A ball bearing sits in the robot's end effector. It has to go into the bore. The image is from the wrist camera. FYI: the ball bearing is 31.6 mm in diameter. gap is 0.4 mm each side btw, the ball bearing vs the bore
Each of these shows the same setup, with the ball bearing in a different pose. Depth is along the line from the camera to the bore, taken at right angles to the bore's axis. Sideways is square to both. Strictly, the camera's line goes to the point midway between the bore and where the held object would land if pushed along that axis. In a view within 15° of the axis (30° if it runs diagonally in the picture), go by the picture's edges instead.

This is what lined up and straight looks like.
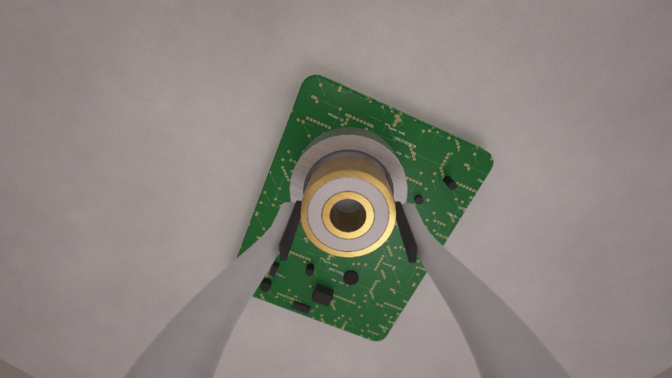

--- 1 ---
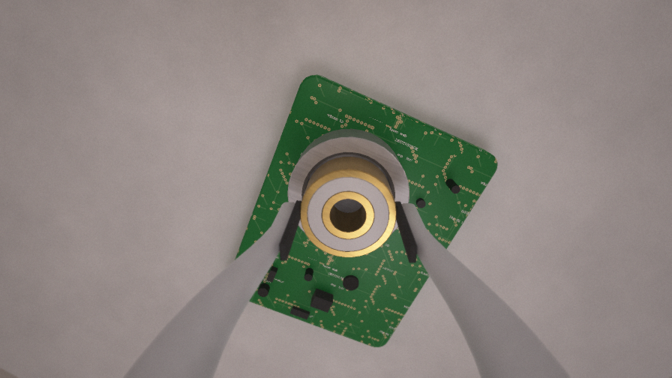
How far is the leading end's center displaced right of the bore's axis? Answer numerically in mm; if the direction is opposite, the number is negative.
0.0
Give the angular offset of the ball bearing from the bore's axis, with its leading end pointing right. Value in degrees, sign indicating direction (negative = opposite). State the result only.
0
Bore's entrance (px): [348, 197]
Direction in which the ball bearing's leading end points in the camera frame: [0.04, -0.35, 0.94]

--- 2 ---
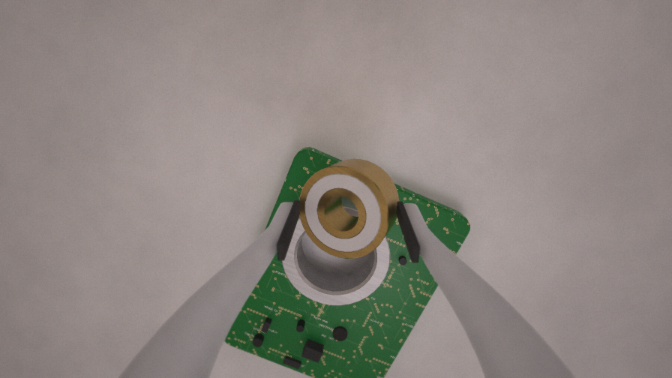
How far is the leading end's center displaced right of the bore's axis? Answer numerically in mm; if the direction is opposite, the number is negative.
7.6
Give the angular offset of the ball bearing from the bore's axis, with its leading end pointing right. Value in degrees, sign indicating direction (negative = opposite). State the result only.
20
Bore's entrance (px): [335, 258]
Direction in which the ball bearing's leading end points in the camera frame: [0.38, -0.23, 0.89]

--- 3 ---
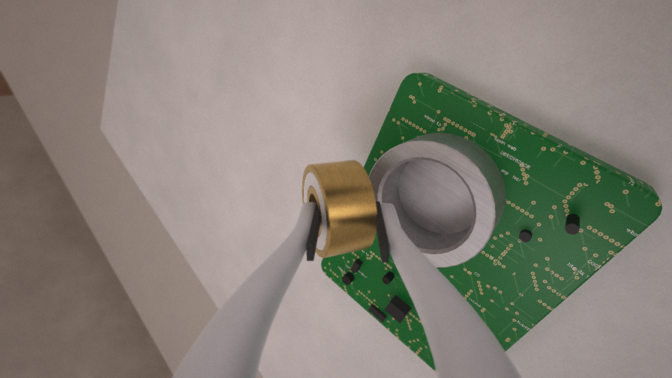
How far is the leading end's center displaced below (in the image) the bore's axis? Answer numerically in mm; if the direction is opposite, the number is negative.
-13.7
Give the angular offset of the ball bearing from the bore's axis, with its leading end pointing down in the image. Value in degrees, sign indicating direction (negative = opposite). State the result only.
23
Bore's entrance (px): [422, 207]
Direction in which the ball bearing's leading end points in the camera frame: [0.94, -0.12, 0.32]

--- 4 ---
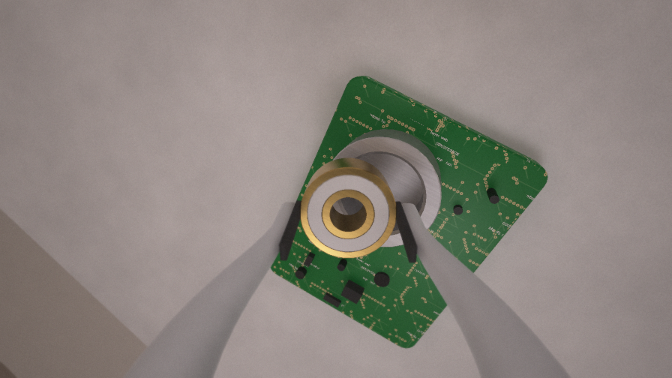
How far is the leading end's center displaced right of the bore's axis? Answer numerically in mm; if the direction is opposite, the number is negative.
-9.6
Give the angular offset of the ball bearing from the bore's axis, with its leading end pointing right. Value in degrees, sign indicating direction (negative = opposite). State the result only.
-11
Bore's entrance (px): [379, 195]
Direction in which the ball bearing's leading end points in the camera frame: [0.03, -0.28, 0.96]

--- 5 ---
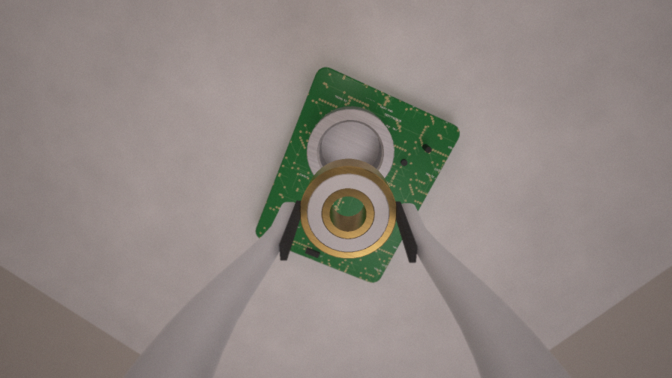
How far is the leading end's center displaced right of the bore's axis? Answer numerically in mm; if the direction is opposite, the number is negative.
-0.9
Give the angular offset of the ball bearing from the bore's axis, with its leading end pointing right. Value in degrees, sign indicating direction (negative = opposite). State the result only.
0
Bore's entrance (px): [350, 153]
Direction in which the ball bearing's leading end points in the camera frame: [0.04, -0.24, 0.97]

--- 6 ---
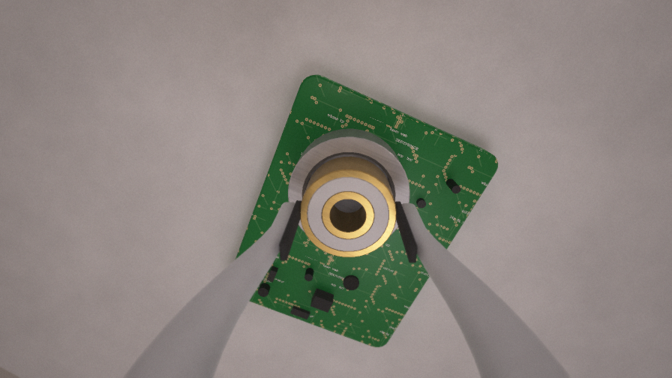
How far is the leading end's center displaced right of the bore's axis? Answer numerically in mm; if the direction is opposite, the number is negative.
0.0
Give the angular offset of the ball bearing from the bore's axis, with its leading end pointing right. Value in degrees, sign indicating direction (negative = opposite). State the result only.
0
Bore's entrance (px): [348, 197]
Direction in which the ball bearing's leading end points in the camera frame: [0.05, -0.35, 0.94]

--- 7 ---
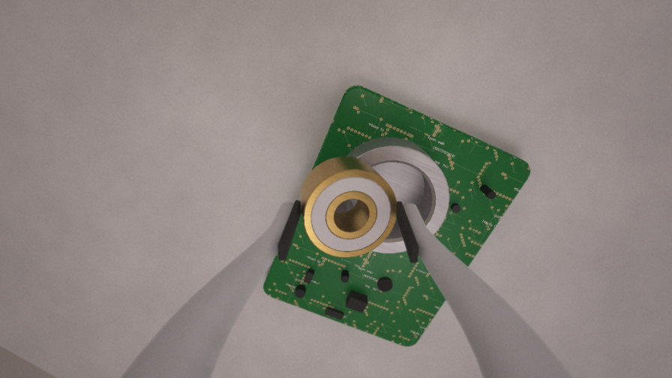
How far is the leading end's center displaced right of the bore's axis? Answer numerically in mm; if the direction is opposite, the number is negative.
-17.9
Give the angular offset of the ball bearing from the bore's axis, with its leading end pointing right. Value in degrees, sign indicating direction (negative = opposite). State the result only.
-12
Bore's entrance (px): [390, 203]
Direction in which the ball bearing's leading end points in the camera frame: [-0.18, -0.34, 0.92]
